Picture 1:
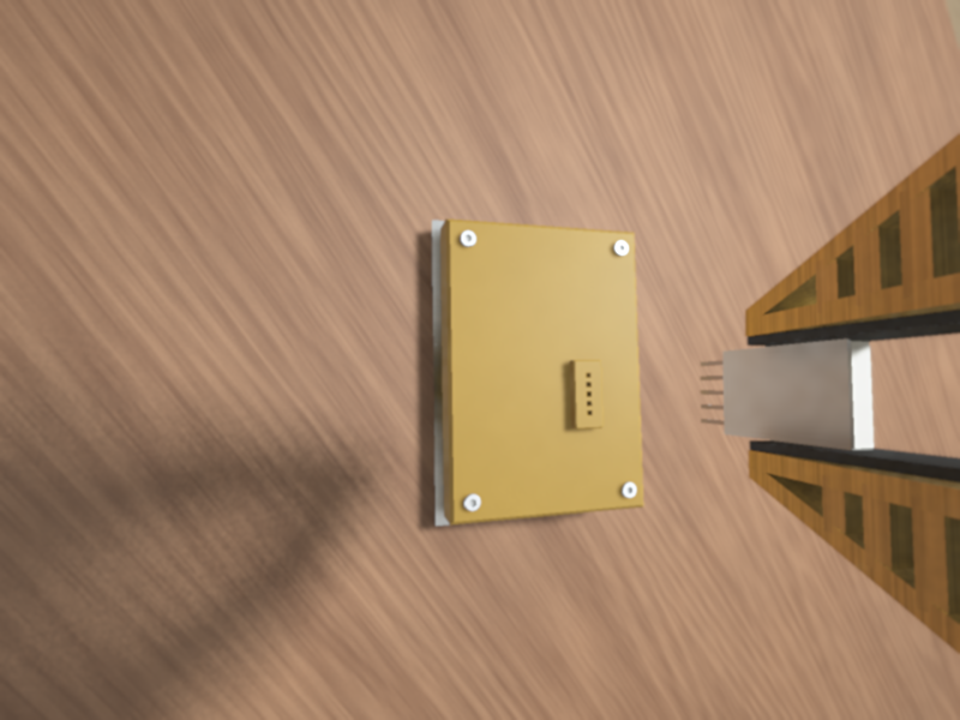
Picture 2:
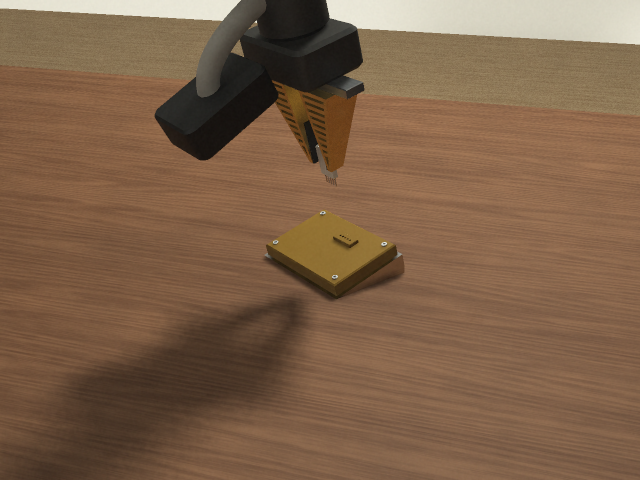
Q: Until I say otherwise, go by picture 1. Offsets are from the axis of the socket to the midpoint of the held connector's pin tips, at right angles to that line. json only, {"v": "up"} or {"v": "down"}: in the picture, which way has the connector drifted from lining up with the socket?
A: {"v": "up"}
